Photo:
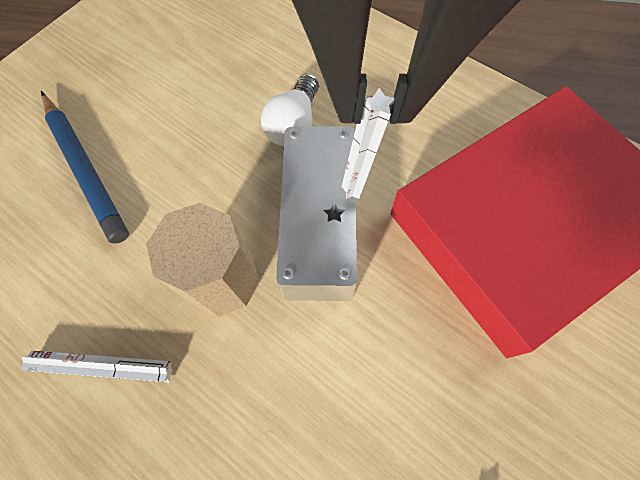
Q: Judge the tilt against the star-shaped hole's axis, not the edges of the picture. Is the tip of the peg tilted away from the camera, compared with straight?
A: Yes
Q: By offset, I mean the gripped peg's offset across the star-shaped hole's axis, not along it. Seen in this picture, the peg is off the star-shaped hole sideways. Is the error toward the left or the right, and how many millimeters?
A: Toward the right, 8.1 mm
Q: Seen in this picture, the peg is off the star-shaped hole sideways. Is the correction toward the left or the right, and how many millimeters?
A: Toward the left, 8.1 mm
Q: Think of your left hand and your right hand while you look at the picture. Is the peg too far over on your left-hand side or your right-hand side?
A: It's too far over on the right-hand side.
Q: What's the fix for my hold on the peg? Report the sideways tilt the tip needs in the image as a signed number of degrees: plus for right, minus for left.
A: 5°
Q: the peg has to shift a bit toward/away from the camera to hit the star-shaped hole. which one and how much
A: toward, 8.7 mm
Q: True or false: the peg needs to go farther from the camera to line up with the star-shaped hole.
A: False
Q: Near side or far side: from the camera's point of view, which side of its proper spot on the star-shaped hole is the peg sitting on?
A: Far side
